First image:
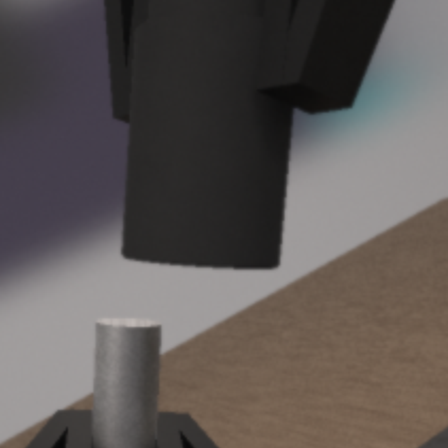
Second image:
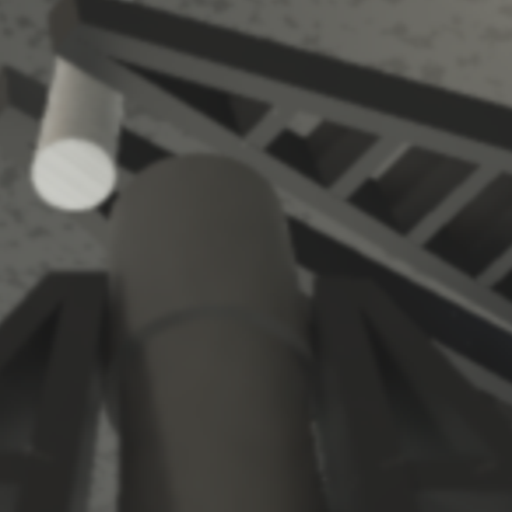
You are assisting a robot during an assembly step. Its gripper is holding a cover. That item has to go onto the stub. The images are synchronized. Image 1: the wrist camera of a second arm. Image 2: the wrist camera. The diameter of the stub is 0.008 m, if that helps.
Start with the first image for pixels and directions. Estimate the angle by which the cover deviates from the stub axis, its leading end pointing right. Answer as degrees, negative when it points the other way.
-1
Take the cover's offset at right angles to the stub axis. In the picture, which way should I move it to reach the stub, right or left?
left
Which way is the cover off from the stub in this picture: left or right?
right
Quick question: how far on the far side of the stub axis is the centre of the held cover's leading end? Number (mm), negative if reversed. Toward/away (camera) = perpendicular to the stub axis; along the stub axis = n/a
-9.6
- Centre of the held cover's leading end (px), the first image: (199, 262)
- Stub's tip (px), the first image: (128, 322)
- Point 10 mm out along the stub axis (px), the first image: (132, 239)
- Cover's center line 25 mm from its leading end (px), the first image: (217, 17)
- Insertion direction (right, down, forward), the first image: [-0.04, 0.99, 0.10]
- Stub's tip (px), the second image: (73, 175)
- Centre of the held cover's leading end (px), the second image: (197, 228)
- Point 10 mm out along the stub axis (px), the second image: (64, 230)
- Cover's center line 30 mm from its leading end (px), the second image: (217, 458)
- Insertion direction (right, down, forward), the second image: [-0.04, -0.44, 0.90]
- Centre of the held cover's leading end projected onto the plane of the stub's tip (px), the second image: (196, 184)
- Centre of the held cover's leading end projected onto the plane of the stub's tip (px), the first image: (195, 336)
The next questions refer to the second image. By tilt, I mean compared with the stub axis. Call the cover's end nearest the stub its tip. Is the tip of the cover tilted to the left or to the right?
The tip is tilted to the left.
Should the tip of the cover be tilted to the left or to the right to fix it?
The tip should be tilted to the right.
